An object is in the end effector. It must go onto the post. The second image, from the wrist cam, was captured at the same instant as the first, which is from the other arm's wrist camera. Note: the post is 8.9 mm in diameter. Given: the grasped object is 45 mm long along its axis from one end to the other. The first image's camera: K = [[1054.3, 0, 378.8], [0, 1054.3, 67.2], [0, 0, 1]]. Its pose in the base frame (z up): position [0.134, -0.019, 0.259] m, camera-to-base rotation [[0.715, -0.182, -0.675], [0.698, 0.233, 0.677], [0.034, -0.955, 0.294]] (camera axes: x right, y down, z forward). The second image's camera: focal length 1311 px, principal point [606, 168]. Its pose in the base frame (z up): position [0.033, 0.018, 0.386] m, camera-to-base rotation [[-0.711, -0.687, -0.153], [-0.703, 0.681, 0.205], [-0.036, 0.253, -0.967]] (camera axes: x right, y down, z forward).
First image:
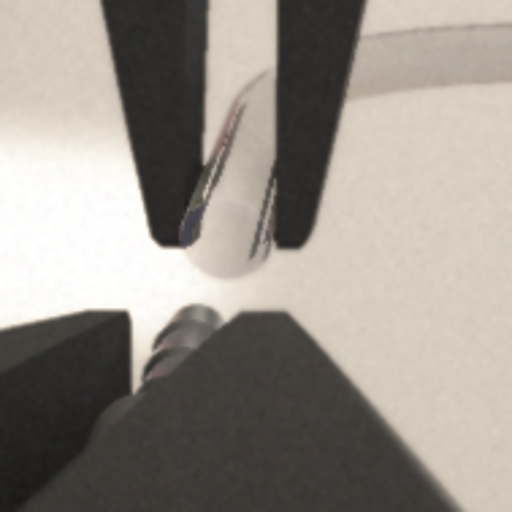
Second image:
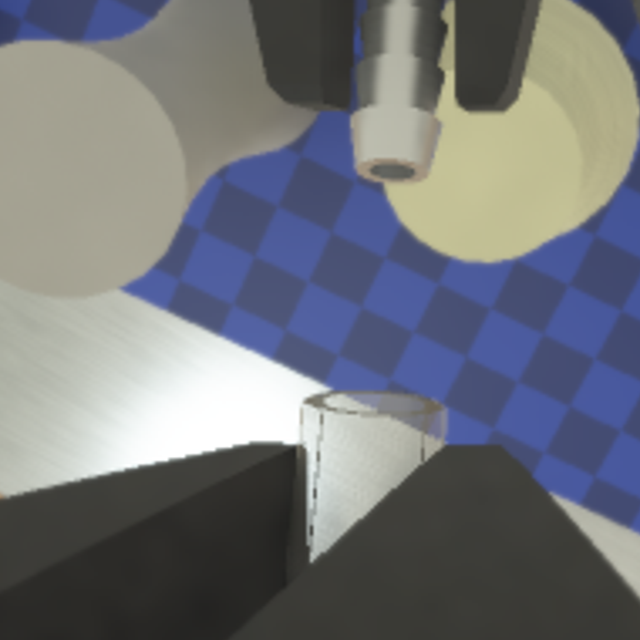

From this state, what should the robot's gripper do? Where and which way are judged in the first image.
It's lined up and straight, so slide it straight on.
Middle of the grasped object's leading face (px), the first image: [225, 240]
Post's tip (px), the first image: [197, 329]
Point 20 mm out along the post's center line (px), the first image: [222, 248]
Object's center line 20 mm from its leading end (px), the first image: [243, 179]
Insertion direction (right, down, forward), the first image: [-0.01, 0.32, -0.95]
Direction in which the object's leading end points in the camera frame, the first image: [-0.01, 0.32, -0.95]
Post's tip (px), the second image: [392, 171]
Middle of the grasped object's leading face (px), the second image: [374, 403]
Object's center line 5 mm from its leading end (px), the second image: [370, 460]
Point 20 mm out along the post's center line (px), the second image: [376, 378]
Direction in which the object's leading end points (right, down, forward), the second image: [0.01, -0.93, 0.36]
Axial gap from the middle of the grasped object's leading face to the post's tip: 22.3 mm
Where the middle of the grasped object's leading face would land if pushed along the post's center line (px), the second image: [392, 171]
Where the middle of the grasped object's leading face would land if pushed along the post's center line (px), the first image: [197, 329]
